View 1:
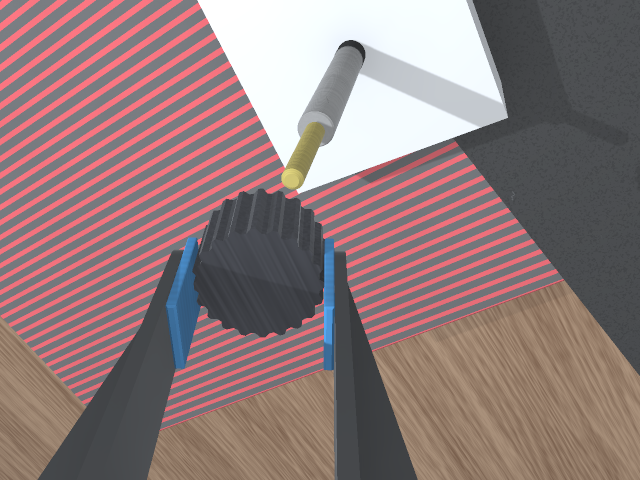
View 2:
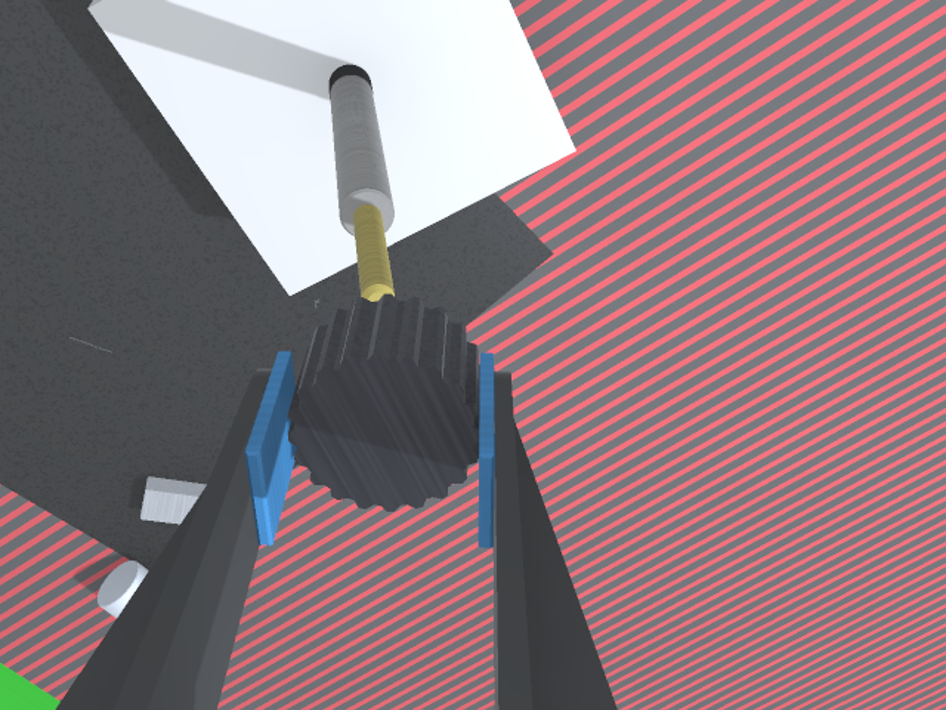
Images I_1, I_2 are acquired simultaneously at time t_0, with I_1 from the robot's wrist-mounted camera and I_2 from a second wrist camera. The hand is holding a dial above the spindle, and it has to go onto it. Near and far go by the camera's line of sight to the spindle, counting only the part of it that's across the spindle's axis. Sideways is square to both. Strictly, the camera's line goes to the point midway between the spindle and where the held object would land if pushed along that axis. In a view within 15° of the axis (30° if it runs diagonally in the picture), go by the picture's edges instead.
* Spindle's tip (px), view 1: (291, 181)
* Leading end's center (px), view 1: (264, 242)
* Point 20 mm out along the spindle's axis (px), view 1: (276, 213)
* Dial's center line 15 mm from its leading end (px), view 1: (259, 276)
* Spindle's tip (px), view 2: (378, 301)
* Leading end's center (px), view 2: (393, 371)
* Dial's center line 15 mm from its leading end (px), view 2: (386, 422)
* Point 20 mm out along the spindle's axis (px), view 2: (385, 356)
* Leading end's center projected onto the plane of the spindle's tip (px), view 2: (382, 287)
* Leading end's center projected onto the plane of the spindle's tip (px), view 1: (289, 190)
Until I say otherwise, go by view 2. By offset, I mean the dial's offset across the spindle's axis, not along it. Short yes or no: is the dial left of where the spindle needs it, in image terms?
No
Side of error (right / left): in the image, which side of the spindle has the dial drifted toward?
Right
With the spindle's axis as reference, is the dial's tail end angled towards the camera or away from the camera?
Towards
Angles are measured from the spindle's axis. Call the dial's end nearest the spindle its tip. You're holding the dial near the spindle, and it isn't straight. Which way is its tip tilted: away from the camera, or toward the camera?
away
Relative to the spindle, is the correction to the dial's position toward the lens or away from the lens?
Away from the lens
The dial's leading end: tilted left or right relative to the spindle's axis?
Right
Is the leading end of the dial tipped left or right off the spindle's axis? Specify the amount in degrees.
Right, 9°
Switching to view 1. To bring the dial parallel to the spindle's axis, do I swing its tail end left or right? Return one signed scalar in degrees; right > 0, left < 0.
-9
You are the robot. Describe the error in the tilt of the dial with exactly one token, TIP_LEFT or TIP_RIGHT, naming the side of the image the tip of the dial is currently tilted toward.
TIP_LEFT
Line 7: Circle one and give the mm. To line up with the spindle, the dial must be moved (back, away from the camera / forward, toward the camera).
Forward, toward the camera, 3.2 mm
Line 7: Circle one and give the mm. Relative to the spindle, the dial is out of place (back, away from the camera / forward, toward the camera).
Back, away from the camera, 3.2 mm
